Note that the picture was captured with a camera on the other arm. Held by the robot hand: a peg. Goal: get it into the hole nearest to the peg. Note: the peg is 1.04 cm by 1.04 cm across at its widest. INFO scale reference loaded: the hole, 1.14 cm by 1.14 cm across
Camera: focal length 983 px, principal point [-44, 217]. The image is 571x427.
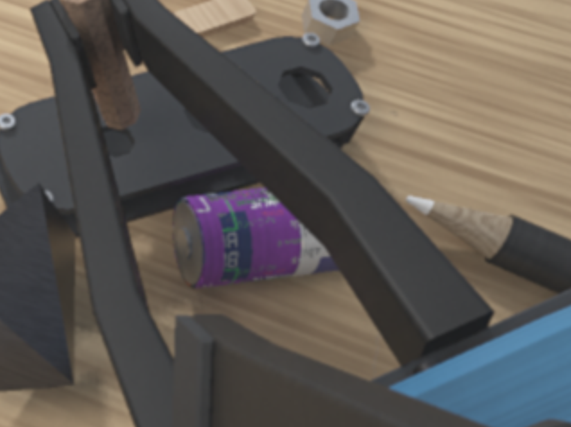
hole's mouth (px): [114, 140]
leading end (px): [121, 112]
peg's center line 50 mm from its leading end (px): [87, 6]
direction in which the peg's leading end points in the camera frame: [0.31, 0.42, 0.85]
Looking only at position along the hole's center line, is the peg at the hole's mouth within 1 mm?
no
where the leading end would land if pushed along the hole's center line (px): [113, 142]
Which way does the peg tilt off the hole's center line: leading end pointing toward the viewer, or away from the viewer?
away
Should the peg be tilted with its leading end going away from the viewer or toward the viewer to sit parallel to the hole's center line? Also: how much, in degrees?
toward, 12°
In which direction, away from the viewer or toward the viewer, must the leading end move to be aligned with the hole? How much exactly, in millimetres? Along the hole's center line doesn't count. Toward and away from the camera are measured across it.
away, 0.9 mm
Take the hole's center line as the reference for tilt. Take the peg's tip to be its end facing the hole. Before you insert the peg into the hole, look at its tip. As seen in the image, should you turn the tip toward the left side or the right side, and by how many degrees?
The left side, 17 degrees
